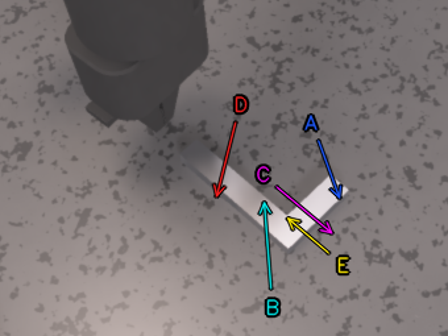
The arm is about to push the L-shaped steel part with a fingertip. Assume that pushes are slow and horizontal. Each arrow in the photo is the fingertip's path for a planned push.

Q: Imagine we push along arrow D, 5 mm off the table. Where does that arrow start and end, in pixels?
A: From [235, 122] to [216, 196]

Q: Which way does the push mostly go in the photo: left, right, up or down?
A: down

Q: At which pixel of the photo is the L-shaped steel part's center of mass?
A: [263, 198]

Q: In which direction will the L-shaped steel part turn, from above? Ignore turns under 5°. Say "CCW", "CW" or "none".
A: CCW
